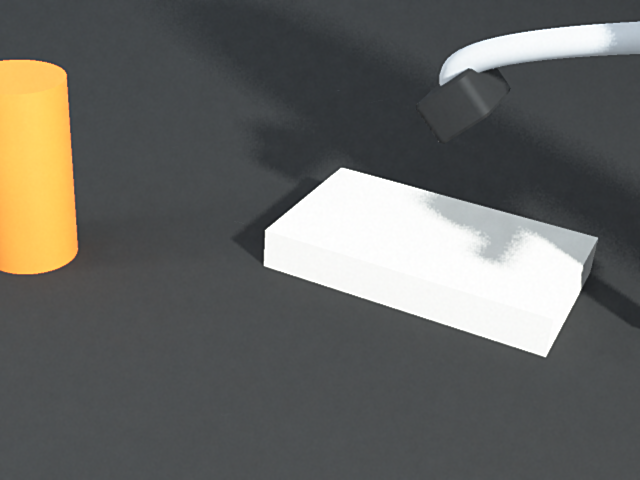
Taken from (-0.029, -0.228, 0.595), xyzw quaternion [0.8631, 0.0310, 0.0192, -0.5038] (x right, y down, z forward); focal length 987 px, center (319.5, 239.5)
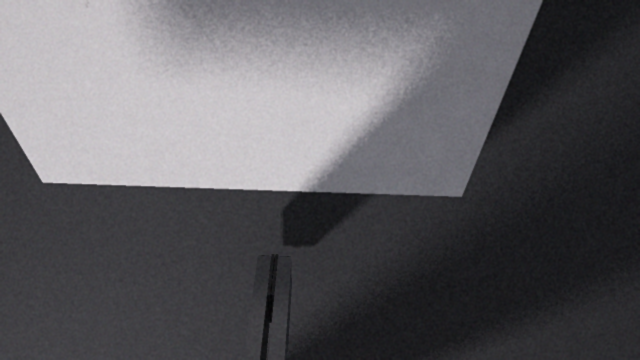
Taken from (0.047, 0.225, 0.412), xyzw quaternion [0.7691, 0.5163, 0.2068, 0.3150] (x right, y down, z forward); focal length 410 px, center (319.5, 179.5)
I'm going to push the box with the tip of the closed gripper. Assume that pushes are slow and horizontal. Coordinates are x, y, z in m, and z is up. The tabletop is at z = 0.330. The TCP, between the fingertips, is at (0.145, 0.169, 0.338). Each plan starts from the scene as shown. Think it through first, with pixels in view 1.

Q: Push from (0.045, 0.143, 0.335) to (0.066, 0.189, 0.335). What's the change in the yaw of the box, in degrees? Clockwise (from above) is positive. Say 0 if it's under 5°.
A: Center of mass: (432, 251)
Path: (471, 347) to (505, 296)
Looking along the push, its line passes 0.045 m right of the center of mass.
Pushing on the right turns it counterclockwise.
Answer: -19

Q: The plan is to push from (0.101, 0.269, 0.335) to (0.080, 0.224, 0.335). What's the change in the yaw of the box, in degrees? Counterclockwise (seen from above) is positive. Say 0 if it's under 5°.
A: Center of mass: (432, 251)
Path: (547, 226) to (522, 264)
Looking along the push, its line passes 0.043 m left of the center of mass.
Pushing on the left turns it clockwise.
Answer: -13
